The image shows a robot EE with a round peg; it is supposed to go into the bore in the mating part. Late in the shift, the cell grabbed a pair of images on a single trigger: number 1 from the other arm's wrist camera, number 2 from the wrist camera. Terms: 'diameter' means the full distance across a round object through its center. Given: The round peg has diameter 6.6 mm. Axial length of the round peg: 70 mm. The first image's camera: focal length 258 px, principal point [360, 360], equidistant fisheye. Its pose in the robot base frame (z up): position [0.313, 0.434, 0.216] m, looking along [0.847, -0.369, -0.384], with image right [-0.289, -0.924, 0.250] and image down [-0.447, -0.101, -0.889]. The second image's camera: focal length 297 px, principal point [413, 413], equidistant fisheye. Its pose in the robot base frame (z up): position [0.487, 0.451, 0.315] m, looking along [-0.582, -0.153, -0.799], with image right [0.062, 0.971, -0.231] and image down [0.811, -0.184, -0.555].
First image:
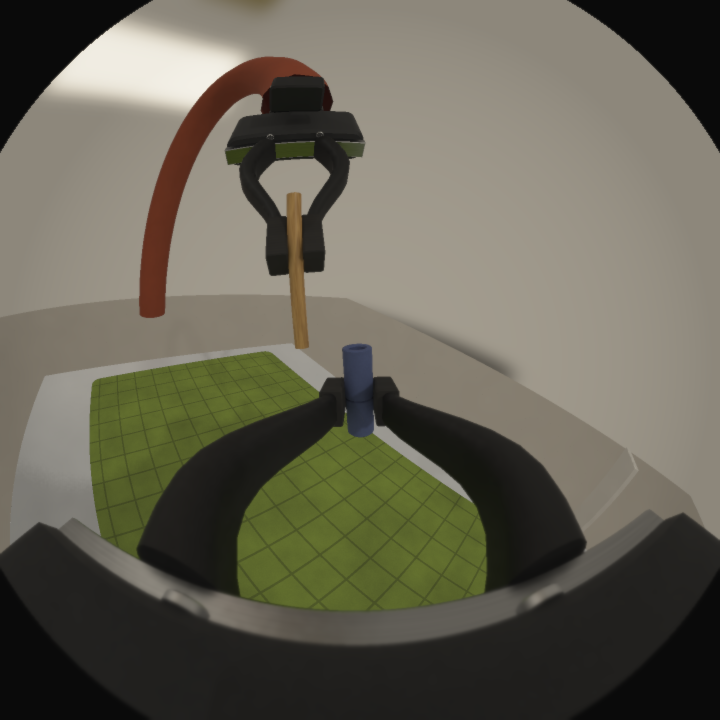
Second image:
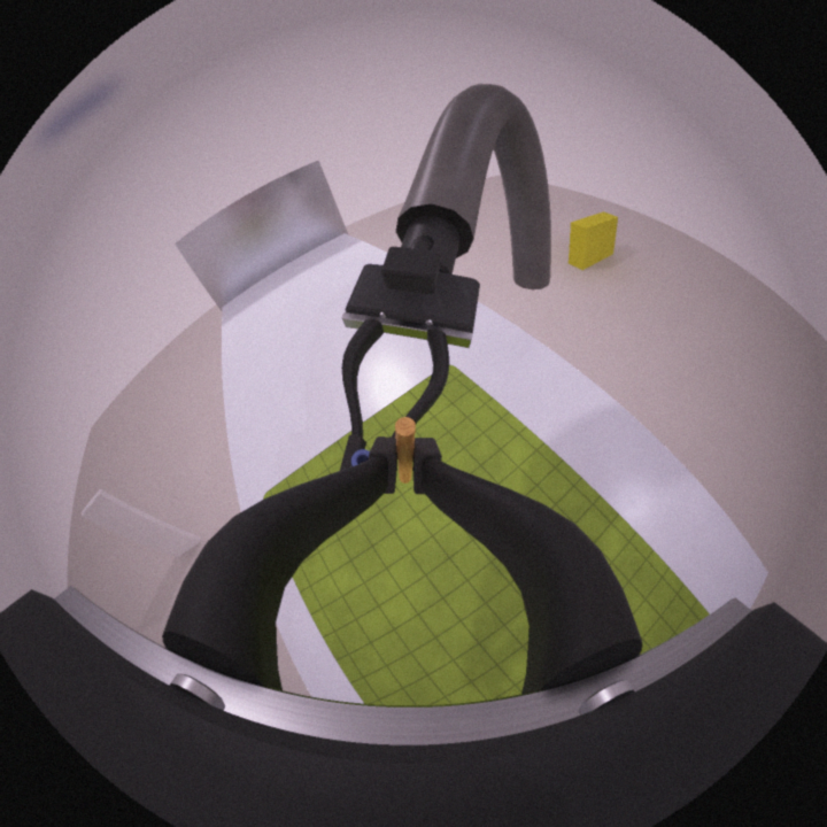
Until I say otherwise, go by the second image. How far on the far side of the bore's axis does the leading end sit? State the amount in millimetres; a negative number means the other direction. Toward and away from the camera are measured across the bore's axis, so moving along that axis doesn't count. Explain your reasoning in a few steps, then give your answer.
The second image: leading end at [405, 477], bore at [362, 460]
The first image: leading end at [302, 347], bore at [357, 347]
Let g be the gap along the axis, d the offset away from the second image's camera, and s the offset to the right in the second image
s ≈ 20.6 mm
In the second image it looks -17.8 mm out along the axis: 0.31 g + 0.93 d - 0.19 s = -17.8
In the first image it looks 1.2 mm out along the axis: 0.96 g - 0.23 d - 0.12 s = 1.2
Solving: g = 0.2 mm, d = -15.0 mm
Answer: -15.0
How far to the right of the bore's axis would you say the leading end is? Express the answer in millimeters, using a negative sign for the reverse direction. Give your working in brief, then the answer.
Leading end at [405, 477], bore at [362, 460]
Gap along the axis ≈ 0.2 mm
Pushed straight in, it lands at [405, 477]
Its miss has a component of 37.4 px right
Scale that way ≈ 1.81 px/mm
Offset = 37.4 / 1.81 = 20.7 mm
Answer: 20.7
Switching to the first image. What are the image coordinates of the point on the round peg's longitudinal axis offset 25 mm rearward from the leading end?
[297, 292]
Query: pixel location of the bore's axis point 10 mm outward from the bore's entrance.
[355, 324]
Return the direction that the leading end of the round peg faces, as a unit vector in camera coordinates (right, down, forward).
[0.03, 0.95, 0.31]
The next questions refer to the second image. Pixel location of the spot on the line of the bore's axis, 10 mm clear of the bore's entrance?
[360, 455]
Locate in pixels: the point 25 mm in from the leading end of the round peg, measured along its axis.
[405, 465]
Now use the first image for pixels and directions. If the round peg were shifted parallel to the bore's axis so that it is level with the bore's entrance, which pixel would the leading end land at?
[302, 347]
